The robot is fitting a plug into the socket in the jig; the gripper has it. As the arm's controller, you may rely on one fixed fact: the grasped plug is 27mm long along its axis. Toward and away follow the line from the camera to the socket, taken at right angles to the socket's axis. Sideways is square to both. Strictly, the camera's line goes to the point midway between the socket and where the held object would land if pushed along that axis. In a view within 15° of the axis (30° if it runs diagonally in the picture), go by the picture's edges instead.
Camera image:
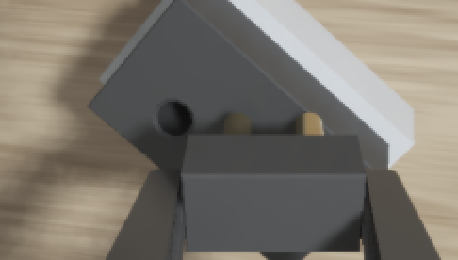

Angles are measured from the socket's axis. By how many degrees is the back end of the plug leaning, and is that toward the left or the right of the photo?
12°, toward the right.

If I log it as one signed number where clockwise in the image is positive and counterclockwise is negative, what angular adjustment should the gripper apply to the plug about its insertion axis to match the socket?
40°

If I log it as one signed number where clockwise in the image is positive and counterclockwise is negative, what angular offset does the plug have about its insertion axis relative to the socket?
-40°

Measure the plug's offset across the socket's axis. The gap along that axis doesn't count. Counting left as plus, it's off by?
-9 mm

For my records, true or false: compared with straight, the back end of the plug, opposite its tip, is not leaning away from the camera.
False

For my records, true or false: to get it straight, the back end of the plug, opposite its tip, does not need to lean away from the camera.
True

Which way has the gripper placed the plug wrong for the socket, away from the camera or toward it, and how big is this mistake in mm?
Toward the camera, 11 mm.

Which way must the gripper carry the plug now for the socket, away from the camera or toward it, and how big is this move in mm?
Away from the camera, 11 mm.

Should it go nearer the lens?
No
